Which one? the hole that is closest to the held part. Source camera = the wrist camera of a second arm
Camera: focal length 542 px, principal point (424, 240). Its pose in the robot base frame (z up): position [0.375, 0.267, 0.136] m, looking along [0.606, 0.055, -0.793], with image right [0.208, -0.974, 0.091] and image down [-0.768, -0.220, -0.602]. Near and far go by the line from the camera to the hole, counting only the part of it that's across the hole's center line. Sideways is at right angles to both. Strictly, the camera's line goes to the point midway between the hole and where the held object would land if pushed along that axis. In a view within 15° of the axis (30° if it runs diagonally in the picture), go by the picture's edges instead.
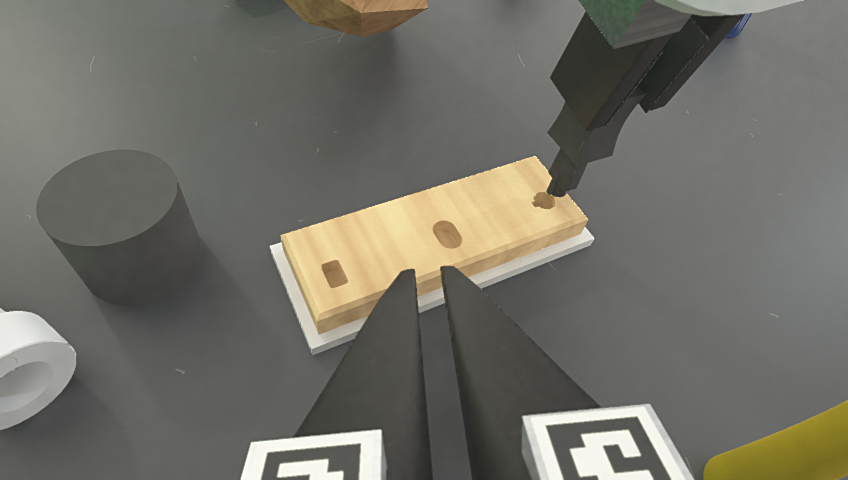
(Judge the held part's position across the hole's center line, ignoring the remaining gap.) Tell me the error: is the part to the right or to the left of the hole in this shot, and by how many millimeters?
To the right, 2.4 millimeters
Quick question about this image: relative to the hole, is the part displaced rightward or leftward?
It's displaced rightward.
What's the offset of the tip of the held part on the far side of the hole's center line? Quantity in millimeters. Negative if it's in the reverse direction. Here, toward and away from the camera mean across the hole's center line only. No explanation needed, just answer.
3.6
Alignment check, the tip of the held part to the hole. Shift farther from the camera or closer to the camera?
closer
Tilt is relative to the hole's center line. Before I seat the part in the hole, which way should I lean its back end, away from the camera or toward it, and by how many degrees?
Toward the camera, by 2 degrees.
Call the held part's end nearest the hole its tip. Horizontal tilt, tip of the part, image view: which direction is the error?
Left
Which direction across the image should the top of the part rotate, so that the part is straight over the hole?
Left
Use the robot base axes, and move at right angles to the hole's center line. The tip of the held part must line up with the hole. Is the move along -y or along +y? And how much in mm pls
+y, 3.1 mm
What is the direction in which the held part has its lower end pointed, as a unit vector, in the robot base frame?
[-0.03, 0.04, -1.00]
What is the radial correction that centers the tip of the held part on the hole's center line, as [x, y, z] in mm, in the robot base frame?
[-3.0, 3.1, 0.0]
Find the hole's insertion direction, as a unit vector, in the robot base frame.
[0.00, 0.00, -1.00]
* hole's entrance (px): (544, 200)
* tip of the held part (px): (557, 190)
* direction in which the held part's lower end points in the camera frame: [-0.14, 0.62, 0.78]
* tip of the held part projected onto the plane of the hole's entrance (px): (555, 195)
